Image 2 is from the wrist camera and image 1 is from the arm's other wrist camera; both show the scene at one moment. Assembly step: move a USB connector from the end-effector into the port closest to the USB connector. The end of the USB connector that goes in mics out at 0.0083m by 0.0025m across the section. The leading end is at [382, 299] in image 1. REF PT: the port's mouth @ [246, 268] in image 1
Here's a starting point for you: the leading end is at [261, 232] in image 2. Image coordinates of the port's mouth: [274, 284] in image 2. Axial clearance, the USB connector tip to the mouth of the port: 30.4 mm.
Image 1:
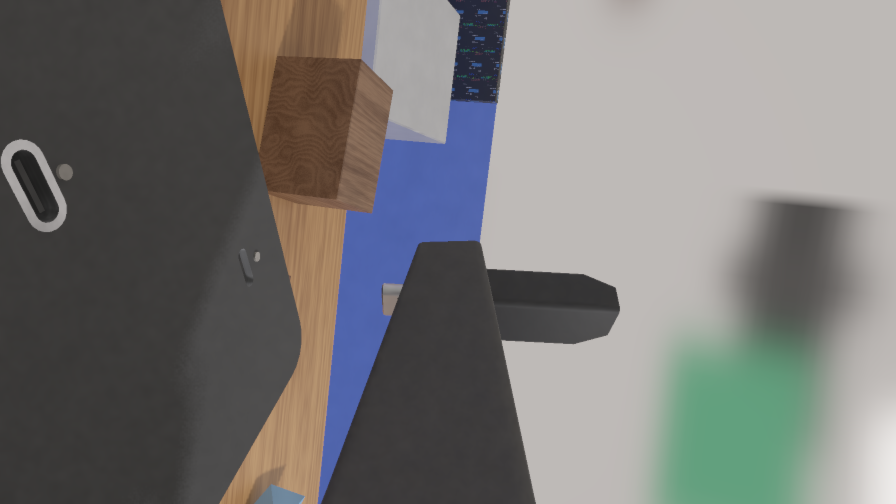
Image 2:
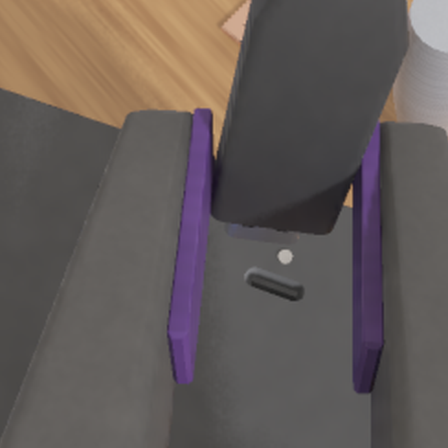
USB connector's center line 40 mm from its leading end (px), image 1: [600, 311]
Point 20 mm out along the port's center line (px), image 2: [277, 222]
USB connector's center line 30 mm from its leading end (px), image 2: [317, 54]
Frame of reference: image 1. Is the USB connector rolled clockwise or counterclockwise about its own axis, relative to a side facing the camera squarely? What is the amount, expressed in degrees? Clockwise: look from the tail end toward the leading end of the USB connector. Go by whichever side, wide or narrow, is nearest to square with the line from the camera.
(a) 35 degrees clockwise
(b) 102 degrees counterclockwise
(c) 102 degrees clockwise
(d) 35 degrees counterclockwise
a
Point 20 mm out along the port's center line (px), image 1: [340, 274]
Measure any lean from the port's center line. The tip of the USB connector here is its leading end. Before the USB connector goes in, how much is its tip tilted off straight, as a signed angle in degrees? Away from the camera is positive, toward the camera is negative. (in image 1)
-11°
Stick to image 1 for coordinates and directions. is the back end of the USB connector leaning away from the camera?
yes
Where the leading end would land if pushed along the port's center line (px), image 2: [260, 327]
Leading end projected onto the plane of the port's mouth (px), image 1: [230, 288]
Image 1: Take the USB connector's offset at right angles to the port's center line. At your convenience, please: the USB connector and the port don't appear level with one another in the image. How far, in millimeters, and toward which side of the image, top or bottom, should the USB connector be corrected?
Toward the top, 4.2 mm
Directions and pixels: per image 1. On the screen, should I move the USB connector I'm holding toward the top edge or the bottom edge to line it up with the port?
top
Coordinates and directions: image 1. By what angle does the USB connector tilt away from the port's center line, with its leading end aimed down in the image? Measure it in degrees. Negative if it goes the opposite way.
1
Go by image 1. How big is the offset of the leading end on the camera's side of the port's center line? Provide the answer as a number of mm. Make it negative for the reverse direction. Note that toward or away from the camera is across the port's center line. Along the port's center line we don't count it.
4.9
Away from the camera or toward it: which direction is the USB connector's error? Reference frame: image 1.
Toward the camera.
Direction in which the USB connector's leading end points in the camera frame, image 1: [-1.00, -0.06, -0.02]
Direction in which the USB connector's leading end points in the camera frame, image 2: [-0.17, 0.64, 0.75]
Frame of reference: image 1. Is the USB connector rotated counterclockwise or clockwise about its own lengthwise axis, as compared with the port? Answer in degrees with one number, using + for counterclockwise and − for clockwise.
17
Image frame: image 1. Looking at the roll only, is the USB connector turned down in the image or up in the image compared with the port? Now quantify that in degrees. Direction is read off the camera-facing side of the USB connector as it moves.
Down, 17 degrees
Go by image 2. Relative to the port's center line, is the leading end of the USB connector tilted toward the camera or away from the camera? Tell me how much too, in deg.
Toward, 7 degrees
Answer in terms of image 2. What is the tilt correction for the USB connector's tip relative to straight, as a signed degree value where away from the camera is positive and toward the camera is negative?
+7°
